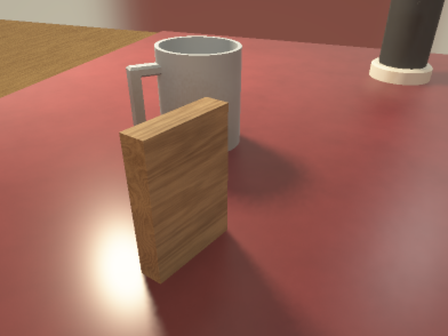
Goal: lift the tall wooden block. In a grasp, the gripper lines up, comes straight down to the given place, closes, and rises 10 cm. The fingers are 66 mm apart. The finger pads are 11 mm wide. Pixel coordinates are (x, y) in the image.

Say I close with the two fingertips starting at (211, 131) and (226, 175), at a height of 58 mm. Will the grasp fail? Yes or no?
Yes
